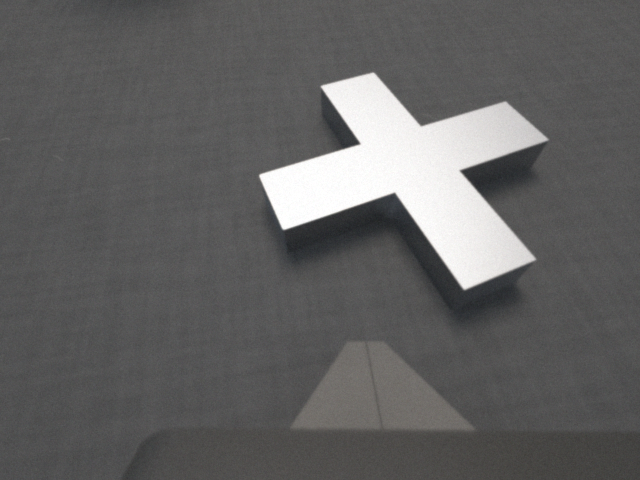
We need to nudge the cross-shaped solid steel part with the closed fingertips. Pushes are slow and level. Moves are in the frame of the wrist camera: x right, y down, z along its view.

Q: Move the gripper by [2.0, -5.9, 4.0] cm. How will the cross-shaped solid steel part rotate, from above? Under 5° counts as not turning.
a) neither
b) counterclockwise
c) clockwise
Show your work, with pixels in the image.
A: The push goes from [364, 359] to [406, 161].
In the image, it goes mostly up.
The center of mass is at [405, 171].
The push's line passes through the center of mass.
Pushing up, through the center of mass, slides it with almost no turn.
Answer: a
